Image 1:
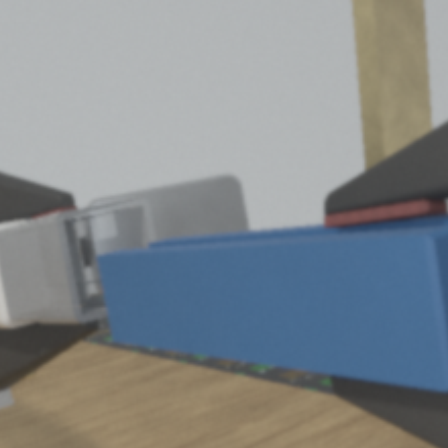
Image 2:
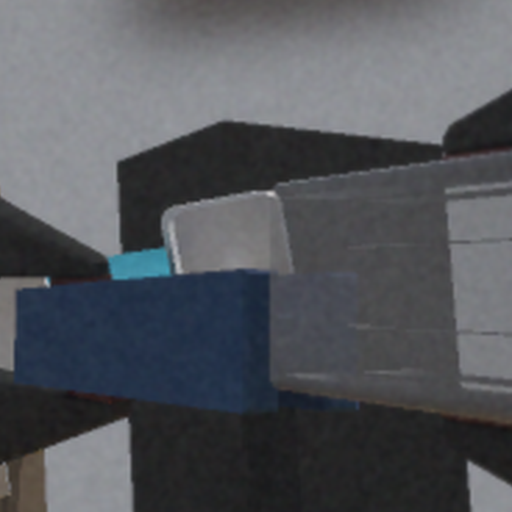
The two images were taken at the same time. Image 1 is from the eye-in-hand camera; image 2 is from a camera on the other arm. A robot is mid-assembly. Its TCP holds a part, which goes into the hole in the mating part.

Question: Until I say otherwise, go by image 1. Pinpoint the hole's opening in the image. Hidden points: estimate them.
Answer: (113,258)
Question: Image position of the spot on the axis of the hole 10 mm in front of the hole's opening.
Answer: (137,255)
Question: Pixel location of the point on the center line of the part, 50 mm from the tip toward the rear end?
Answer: (307,292)
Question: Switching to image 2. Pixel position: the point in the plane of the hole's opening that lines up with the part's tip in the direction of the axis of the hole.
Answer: (350,345)
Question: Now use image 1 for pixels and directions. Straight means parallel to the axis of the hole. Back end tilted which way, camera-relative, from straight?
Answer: Toward the camera.
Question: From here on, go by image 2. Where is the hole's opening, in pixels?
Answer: (350,286)
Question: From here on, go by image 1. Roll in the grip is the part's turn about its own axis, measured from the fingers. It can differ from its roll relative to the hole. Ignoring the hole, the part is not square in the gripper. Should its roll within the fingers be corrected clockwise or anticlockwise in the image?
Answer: Clockwise
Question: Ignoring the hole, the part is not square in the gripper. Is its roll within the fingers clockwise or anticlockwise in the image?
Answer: Anticlockwise
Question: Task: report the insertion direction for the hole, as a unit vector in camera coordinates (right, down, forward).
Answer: [-0.44, 0.02, 0.90]
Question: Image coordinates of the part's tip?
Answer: (140,288)
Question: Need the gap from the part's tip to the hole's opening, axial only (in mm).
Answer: 8.8 mm
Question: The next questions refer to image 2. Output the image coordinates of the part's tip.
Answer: (304,341)
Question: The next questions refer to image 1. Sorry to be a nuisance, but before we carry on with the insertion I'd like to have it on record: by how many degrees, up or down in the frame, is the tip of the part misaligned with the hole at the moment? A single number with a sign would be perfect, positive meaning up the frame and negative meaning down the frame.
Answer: +2.5°
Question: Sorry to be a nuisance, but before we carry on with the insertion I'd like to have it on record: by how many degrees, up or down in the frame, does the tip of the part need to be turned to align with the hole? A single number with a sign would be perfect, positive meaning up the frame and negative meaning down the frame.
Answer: -2.5°
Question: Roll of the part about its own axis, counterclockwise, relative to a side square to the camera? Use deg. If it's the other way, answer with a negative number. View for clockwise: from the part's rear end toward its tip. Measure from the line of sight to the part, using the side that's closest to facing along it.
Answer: +14.0
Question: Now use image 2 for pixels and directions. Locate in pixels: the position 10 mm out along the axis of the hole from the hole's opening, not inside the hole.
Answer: (298,286)
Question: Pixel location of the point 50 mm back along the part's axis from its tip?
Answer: (126,337)
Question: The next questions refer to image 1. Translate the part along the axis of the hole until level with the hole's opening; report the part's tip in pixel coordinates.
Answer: (119,290)
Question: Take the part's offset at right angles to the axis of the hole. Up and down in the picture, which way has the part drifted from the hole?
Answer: Down
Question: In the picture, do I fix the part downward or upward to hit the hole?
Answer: Fix it upward in the picture.
